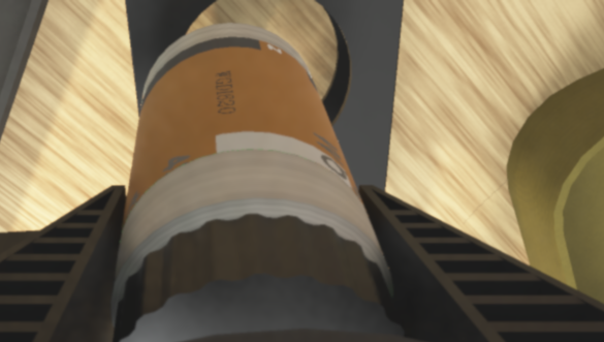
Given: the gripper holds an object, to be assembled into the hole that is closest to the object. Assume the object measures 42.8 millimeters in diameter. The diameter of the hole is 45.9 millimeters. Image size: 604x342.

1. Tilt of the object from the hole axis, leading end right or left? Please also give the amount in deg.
0 degrees
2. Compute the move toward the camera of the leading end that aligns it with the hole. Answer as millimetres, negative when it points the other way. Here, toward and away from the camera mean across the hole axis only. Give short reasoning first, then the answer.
Leading end at (228, 107), hole at (262, 81)
Gap along the axis ≈ 9.3 mm
Pushed straight in, it lands at (227, 95)
Its miss has a component of 8.3 px away from the camera
Scale that way ≈ 3.78 px/mm
Offset = 8.3 / 3.78 = 2.2 mm
Final answer: 2.2
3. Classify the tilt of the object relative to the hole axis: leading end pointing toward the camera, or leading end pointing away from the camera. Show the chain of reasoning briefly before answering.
Leading end at (228, 107)
50 mm back along its center line: (241, 225)
If it were straight, that would be at (235, 195)
The difference has a component of 30.8 px away from the camera
At about 4.92 px/mm, that's 30.8 / 4.92 = 6.3 mm
Its tail end leans asin(6.3 / 50) = 7° that way, so its leading end points toward the camera
Final answer: toward
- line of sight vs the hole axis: 16 degrees
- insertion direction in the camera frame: [0.00, -0.50, 0.87]
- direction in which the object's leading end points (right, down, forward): [-0.03, -0.60, 0.80]
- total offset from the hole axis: 9.8 mm
